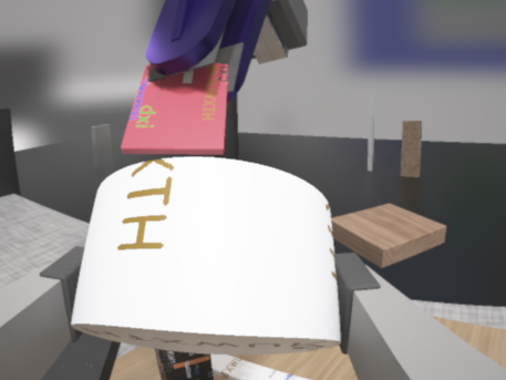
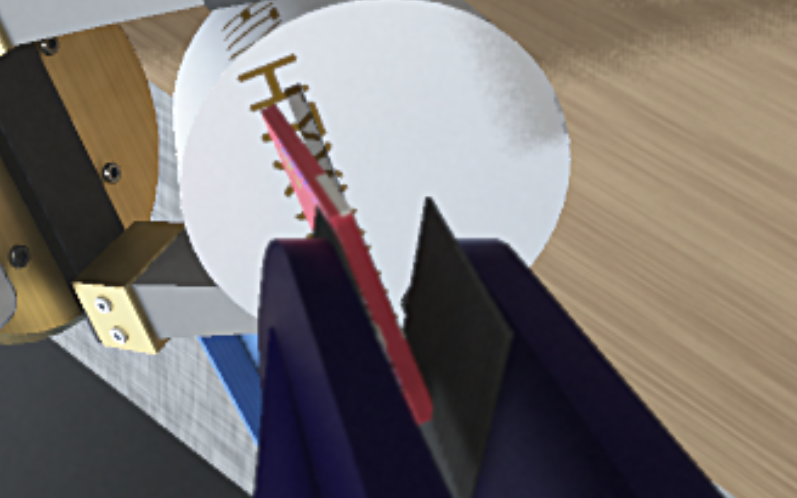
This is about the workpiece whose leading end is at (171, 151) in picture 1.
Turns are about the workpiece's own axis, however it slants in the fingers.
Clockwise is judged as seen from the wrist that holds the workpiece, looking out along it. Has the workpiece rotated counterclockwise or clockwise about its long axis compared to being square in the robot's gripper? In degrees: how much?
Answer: 25° counterclockwise

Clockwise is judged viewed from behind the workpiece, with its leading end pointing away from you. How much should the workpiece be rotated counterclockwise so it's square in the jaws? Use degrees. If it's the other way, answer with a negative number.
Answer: -25
